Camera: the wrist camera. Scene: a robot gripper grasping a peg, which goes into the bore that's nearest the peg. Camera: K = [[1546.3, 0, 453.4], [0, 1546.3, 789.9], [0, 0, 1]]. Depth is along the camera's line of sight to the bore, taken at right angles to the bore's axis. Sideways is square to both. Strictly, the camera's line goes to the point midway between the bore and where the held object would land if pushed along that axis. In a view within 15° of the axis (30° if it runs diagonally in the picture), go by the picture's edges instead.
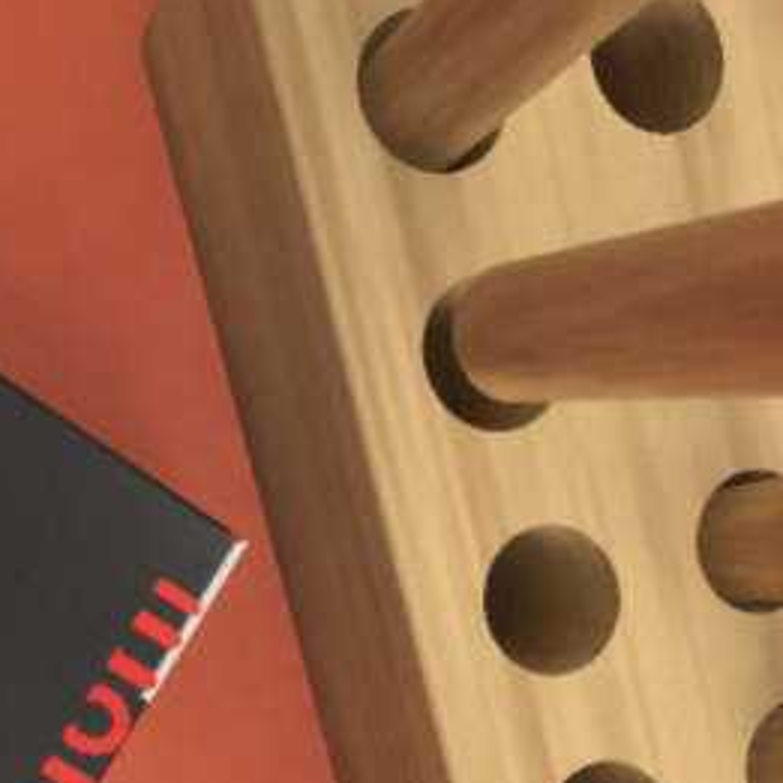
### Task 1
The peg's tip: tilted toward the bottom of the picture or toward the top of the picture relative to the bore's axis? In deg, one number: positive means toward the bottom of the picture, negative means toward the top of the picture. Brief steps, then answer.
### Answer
Tip at [515, 332]
30 mm back along its center line: [735, 306]
If it were straight, that would be at [737, 227]
The difference has a component of 71.5 px toward the bottom of the picture
At about 19.14 px/mm, that's 71.5 / 19.14 = 3.7 mm
Its back end leans asin(3.7 / 30) = 7° that way, so its tip points toward the top of the picture
So: -7

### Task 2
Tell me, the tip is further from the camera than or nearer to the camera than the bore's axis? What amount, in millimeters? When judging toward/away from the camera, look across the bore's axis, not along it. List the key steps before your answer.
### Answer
Tip at [515, 332], bore at [494, 353]
Gap along the axis ≈ 8.1 mm
Pushed straight in, it lands at [473, 352]
Its miss has a component of 19.7 px nearer to the camera
Scale that way ≈ 12.0 px/mm
Offset = 19.7 / 12.0 = 1.6 mm
So: 1.6 mm nearer

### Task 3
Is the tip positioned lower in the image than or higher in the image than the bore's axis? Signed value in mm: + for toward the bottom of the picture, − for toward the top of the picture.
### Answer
-0.7

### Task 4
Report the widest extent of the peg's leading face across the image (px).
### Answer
140

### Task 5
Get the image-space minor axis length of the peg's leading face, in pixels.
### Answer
123
